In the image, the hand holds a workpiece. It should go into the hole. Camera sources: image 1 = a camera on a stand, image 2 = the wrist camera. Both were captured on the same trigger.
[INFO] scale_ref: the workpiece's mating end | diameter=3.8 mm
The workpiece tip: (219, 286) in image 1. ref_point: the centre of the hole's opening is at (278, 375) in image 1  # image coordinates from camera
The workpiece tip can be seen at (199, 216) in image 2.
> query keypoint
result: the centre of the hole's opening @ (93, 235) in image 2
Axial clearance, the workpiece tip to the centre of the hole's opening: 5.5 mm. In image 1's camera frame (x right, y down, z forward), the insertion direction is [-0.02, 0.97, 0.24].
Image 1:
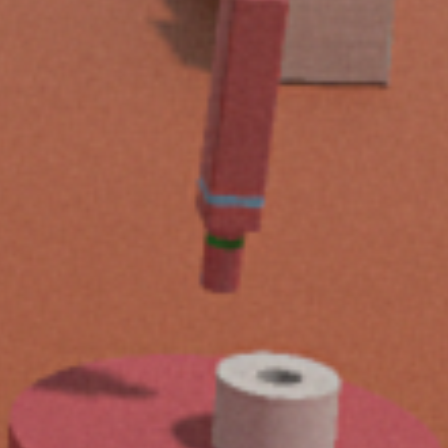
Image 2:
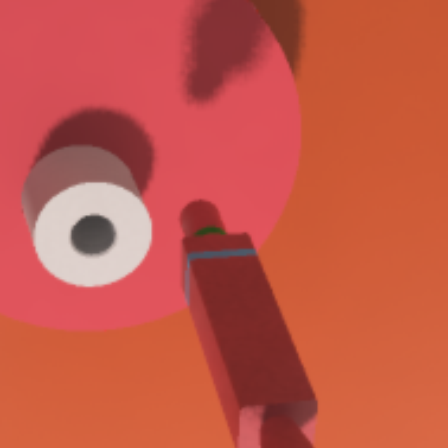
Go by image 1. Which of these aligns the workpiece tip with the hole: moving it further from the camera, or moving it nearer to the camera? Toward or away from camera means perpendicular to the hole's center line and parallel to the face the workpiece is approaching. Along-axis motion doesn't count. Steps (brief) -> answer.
Image 1: tip at (219, 286), hole at (278, 375)
Image 2: tip at (199, 216), hole at (93, 235)
Let g be the gap along the axis, d the offset away from image 1's camera, and s the offset to the right in image 1
s ≈ -6.2 mm
In image 1 it looks 7.9 mm out along the axis: 0.93 g + 0.36 d = 7.9
In image 2 it looks 9.8 mm across the axis (right is positive): 0.89 d - 0.46 s = 9.8
Solving: g = 5.5 mm, d = 7.8 mm
Answer: nearer
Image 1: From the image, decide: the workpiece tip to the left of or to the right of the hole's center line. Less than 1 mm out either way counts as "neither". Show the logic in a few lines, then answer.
Tip at (219, 286), hole at (278, 375)
Gap along the axis ≈ 5.5 mm
Pushed straight in, it lands at (215, 339)
Its miss has a component of 65.8 px to the left
Scale that way ≈ 10.7 px/mm
Offset = 65.8 / 10.7 = 6.1 mm
Answer: left
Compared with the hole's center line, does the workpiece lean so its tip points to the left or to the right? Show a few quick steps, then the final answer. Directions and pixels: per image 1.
Tip at (219, 286)
20 mm back along its center line: (243, 92)
If it were straight, that would be at (233, 88)
The difference has a component of 9.7 px to the right
At about 10.76 px/mm, that's 9.7 / 10.76 = 0.9 mm
Its tail end leans asin(0.9 / 20) = 3° that way, so its tip points to the left
Answer: left
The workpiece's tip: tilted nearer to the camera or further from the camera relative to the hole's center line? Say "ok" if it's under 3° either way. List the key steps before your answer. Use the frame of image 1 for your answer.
If it were straight, the workpiece would be seen about 70° from end-on
It's seen about 68° from end-on
Its tail end leans 70 - 68 = 2° nearer to the camera, so its tip points further from the camera
Answer: ok
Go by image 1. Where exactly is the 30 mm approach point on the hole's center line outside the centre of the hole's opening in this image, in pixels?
(302, 70)
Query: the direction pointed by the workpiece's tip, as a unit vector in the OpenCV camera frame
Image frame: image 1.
[-0.05, 0.96, 0.29]
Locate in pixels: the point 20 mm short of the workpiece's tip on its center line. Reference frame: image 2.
(247, 348)
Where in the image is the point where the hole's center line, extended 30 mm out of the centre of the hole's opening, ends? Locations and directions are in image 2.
(167, 430)
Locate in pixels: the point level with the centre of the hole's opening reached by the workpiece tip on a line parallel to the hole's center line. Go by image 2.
(184, 187)
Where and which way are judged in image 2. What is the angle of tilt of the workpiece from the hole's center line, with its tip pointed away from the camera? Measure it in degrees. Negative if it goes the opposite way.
-1
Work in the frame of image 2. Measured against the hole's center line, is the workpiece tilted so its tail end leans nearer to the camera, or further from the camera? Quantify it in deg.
1° further
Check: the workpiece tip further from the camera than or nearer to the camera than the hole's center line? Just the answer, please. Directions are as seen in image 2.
nearer
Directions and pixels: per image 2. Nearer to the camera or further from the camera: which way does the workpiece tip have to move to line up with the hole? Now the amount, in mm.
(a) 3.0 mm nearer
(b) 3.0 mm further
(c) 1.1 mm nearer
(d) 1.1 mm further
d
